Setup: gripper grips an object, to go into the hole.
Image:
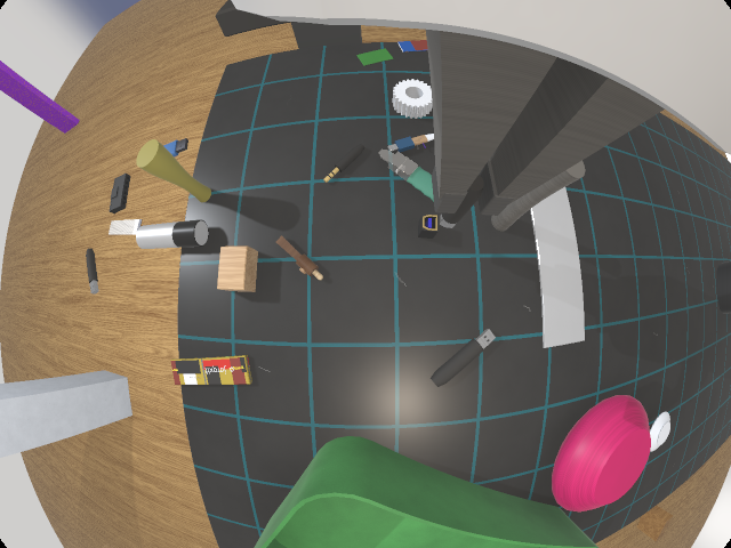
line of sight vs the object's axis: 23.1°
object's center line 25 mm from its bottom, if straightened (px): [457, 205]
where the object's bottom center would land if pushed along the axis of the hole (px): [438, 231]
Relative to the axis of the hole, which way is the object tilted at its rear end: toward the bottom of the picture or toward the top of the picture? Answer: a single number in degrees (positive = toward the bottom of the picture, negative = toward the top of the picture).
0.0
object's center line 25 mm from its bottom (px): [457, 205]
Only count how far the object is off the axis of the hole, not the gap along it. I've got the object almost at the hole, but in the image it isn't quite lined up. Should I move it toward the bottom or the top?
top
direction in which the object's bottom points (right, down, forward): [0.04, 0.13, 0.99]
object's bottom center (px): [446, 221]
